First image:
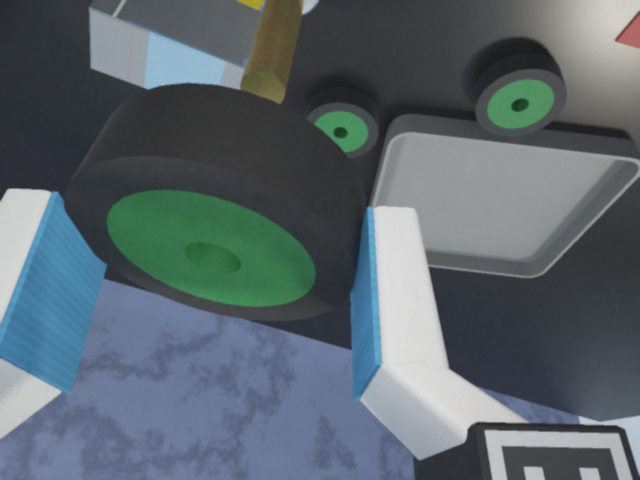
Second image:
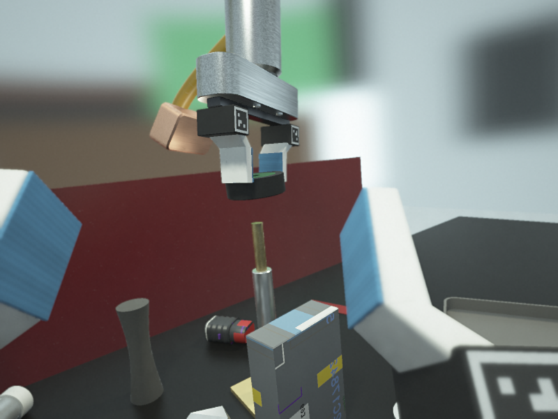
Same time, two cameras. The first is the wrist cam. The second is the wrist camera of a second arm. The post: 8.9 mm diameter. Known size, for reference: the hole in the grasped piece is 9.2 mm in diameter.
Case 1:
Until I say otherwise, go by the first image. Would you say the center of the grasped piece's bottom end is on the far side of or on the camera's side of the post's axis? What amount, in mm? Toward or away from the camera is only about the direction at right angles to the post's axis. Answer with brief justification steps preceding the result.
The first image: leading end at (237, 189), post at (262, 90)
The second image: leading end at (256, 194), post at (256, 223)
Let g be the gap along the axis, d the offset away from the first image's camera, and s the offset to the right in the first image
s ≈ 0.1 mm
In the first image it looks 17.3 mm out along the axis: 0.65 g + 0.76 d = 17.3
In the second image it looks 22.1 mm out along the axis: 0.98 g - 0.13 d + 0.12 s = 22.1
Solving: g = 23.0 mm, d = 3.1 mm
Answer: 3.1 mm to the far side
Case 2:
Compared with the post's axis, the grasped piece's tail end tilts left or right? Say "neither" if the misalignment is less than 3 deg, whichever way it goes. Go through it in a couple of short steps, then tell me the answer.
Leading end at (237, 189)
10 mm back along its center line: (221, 235)
If it were straight, that would be at (225, 236)
The difference has a component of 4.3 px left
At about 6.22 px/mm, that's 4.3 / 6.22 = 0.7 mm
Its tail end leans asin(0.7 / 10) = 4° that way, so its leading end points right
Answer: left
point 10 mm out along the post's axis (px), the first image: (253, 125)
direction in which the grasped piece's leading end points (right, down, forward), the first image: [0.17, -0.82, 0.55]
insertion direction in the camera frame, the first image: [0.10, -0.83, 0.55]
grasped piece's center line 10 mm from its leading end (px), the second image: (255, 181)
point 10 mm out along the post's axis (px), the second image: (255, 210)
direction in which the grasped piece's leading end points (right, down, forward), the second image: [0.12, 0.97, 0.21]
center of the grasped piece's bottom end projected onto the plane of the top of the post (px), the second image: (259, 223)
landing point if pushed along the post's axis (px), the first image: (259, 102)
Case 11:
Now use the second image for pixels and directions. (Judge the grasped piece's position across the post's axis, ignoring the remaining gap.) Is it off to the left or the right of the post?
right
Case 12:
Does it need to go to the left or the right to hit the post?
left
